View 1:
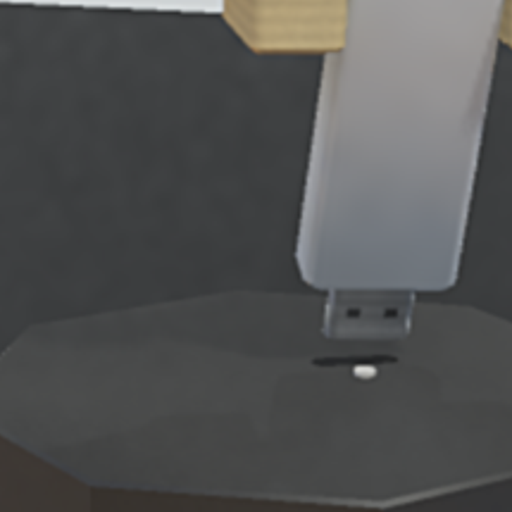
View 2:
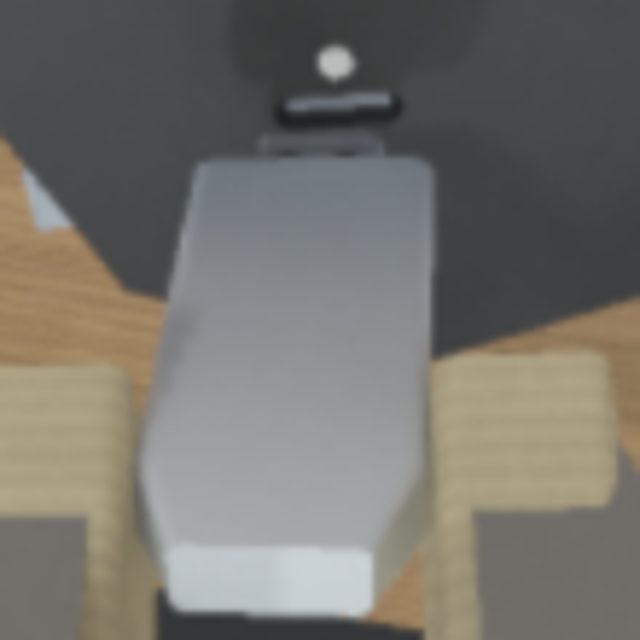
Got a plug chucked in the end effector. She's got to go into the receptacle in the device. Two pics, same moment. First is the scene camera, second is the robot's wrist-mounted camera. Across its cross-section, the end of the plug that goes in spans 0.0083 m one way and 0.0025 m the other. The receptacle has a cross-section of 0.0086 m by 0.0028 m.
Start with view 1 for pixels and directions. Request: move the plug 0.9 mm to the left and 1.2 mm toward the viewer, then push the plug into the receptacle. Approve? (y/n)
No. Tilt the plug's rear end 6 degrees to the left and 16 degrees away from the viewer, pivoting on its leading end. Then make that move, and guide it straight in.

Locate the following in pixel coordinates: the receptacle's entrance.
(354, 360)

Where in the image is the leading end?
(365, 334)

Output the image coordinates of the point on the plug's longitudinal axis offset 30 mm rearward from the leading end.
(409, 60)

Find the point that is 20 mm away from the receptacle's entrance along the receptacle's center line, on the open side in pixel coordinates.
(360, 157)

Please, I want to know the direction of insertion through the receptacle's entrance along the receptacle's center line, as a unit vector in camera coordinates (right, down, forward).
[-0.04, 0.97, 0.23]

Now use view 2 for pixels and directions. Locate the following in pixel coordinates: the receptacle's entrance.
(337, 111)

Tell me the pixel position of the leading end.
(319, 148)

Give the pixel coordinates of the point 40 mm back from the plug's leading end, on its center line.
(275, 526)

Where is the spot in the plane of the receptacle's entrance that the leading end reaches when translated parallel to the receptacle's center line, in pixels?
(319, 124)

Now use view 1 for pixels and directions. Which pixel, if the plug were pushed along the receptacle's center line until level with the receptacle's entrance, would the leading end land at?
(364, 357)

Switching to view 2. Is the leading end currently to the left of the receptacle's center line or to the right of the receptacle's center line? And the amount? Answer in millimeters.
Left, 1.2 mm

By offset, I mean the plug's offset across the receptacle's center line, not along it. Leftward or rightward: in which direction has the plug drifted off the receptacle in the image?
Leftward

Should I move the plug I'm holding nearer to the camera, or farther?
I should move it nearer.
